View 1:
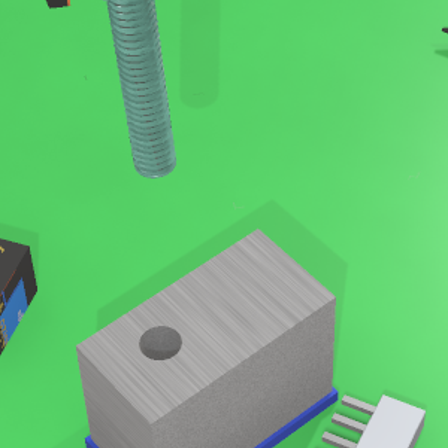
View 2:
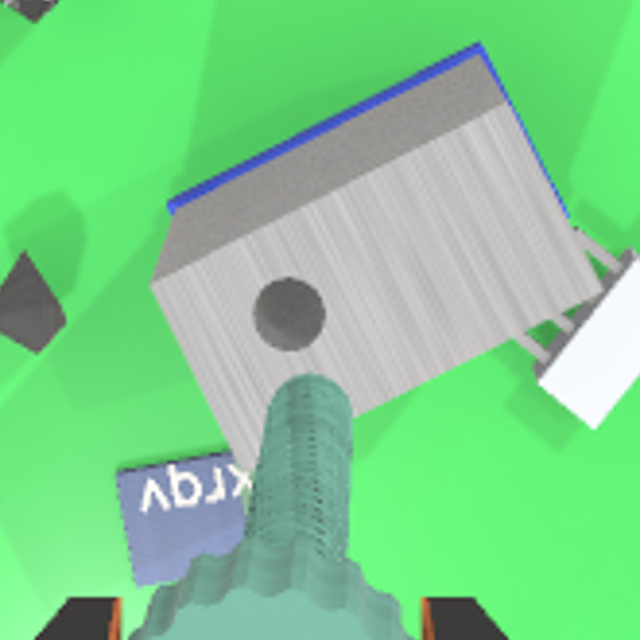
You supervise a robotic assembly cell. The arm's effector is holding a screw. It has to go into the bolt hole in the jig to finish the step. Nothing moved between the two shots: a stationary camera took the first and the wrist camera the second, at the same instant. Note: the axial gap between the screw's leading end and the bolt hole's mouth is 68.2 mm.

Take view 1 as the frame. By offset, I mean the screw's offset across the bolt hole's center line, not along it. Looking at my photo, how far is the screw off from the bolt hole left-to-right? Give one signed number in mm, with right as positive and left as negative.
+3 mm

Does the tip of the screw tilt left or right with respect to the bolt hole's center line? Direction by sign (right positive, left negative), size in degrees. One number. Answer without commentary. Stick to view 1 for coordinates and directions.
+2.5

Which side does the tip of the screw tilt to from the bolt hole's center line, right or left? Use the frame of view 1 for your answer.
right

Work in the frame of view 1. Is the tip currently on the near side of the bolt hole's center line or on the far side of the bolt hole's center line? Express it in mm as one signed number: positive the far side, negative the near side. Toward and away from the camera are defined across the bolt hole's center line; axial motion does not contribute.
+10

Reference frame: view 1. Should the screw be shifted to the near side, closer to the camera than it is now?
Yes
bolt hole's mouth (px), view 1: [160, 343]
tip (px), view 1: [155, 164]
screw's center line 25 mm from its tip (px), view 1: [145, 97]
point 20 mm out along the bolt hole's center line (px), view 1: [156, 302]
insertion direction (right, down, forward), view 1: [0.01, 0.68, 0.74]
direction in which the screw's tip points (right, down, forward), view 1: [0.05, 0.69, 0.72]
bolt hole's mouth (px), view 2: [289, 314]
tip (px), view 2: [310, 416]
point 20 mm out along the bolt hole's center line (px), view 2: [286, 355]
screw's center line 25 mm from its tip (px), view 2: [301, 494]
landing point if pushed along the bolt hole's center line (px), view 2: [313, 262]
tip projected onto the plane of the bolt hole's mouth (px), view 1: [169, 317]

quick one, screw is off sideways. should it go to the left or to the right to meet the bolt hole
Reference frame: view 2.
to the left

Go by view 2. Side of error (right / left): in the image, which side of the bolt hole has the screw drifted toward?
Right
